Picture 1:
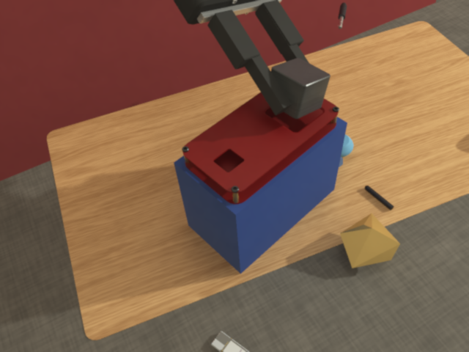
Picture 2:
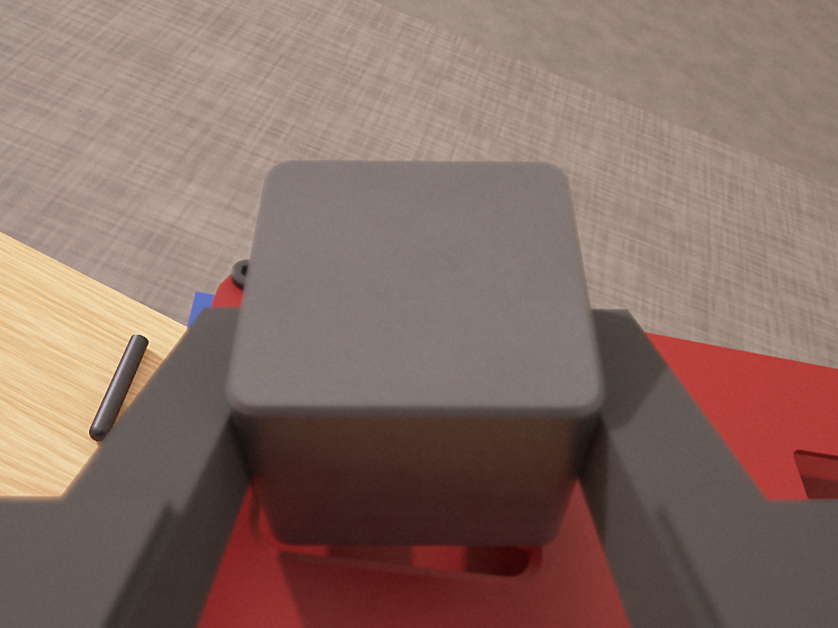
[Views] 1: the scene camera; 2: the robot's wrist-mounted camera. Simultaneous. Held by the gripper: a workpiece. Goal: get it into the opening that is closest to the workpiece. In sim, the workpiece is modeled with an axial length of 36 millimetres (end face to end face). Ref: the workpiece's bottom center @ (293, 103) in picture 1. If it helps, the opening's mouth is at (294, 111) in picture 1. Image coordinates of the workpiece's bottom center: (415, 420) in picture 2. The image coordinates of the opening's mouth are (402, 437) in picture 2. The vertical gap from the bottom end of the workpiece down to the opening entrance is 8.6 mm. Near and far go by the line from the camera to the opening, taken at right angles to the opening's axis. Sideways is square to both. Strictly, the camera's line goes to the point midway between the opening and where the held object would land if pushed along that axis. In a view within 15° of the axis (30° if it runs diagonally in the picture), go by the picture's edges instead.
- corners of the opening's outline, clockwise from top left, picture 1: (263, 111), (292, 90), (325, 110), (295, 133)
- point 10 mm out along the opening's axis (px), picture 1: (294, 103)
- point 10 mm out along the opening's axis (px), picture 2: (419, 406)
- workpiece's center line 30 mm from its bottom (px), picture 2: (416, 299)
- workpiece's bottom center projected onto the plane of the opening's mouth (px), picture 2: (401, 447)
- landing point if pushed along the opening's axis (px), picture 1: (292, 110)
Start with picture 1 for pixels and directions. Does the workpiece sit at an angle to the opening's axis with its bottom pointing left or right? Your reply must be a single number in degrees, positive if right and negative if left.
-9
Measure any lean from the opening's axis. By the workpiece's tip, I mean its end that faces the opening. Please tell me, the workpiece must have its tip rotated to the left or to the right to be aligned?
To the right.
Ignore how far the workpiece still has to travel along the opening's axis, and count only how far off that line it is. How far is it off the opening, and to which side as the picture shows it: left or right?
1.3 mm to the left
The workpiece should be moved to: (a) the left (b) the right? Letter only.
b
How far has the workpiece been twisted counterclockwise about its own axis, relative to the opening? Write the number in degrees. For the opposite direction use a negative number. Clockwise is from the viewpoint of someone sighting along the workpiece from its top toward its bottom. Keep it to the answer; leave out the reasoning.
0
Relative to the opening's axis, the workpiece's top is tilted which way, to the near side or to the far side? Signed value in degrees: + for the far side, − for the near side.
13
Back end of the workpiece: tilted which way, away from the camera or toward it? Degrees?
Away from the camera, 13°
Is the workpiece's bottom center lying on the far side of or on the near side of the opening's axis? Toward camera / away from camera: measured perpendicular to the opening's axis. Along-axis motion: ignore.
far side
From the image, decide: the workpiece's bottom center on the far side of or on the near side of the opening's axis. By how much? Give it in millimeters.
far side, 1.3 mm
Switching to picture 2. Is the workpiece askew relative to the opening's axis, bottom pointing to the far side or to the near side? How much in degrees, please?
far side, 7°
